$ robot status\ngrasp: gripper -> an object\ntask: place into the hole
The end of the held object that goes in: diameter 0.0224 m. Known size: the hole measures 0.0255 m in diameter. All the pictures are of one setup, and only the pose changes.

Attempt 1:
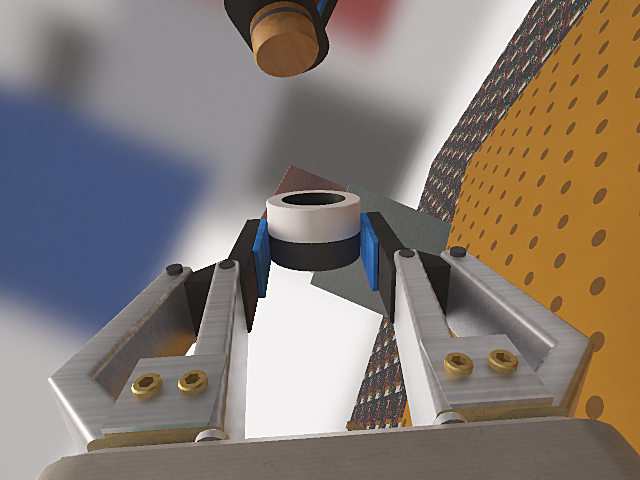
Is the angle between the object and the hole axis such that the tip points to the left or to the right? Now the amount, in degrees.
right, 8°
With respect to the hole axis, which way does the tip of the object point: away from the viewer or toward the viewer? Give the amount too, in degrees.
toward, 32°
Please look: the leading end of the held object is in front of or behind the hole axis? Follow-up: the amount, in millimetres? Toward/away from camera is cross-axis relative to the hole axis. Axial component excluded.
in front, 5 mm

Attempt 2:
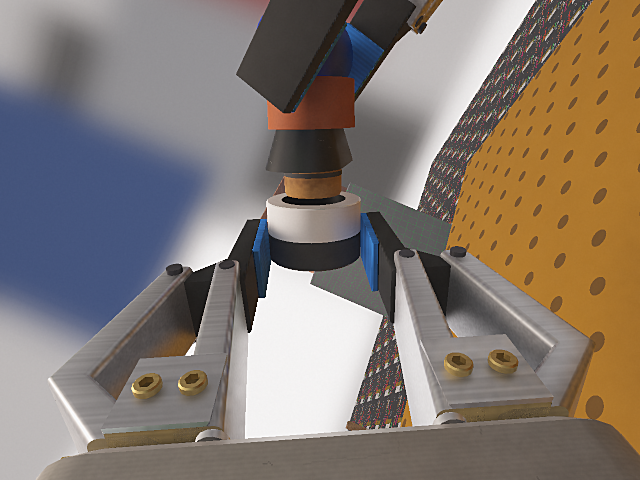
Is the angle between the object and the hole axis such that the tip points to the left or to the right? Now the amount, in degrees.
0°
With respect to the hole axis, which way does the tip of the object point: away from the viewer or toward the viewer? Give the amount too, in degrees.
0°
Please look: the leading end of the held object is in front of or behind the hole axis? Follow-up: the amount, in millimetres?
0 mm

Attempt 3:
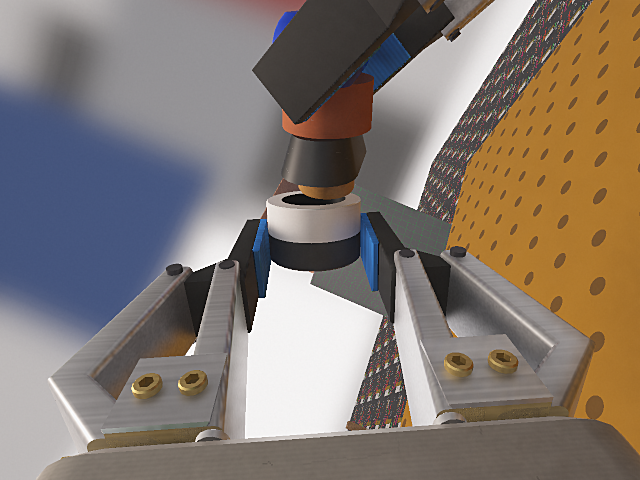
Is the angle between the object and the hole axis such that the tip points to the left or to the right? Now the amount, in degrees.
left, 1°
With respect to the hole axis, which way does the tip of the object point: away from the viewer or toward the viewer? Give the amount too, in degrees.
away, 15°
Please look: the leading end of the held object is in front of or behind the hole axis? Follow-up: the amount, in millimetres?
behind, 3 mm
